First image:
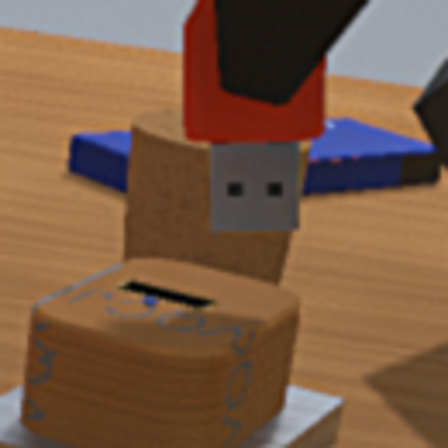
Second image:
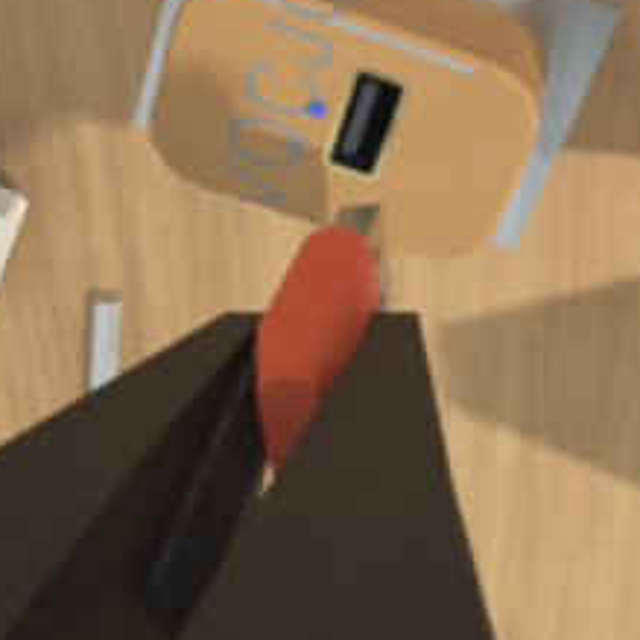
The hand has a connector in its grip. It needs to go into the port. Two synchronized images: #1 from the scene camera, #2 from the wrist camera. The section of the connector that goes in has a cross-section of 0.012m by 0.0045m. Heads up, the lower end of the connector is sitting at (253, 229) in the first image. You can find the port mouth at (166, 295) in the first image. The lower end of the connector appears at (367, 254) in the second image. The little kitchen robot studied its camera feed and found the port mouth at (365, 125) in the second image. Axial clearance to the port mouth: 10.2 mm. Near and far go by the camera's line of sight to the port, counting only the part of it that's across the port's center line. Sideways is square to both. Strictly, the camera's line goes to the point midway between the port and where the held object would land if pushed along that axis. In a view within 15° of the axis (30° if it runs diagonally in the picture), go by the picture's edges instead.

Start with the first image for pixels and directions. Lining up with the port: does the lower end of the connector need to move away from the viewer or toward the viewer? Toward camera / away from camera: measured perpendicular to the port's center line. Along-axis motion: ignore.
Toward

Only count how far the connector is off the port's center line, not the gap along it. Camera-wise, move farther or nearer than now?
Nearer

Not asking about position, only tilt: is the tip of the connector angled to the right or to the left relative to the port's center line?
Right

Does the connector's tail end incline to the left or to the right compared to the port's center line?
Left

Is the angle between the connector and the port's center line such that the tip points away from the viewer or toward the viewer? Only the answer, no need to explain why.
Toward

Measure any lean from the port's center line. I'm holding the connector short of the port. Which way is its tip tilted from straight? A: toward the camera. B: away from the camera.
A

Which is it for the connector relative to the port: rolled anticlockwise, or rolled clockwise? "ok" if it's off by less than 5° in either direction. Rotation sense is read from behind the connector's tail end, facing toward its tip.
Anticlockwise
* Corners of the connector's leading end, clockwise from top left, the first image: (208, 227), (296, 225), (299, 231), (209, 233)
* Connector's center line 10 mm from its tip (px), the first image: (254, 154)
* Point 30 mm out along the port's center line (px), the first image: (197, 71)
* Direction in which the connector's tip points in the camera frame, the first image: [0.03, 0.92, 0.40]
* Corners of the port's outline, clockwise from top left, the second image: (358, 69), (405, 86), (372, 177), (326, 162)
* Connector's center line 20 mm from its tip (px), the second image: (327, 353)
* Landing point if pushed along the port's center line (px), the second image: (386, 203)
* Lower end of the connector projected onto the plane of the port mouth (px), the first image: (242, 302)
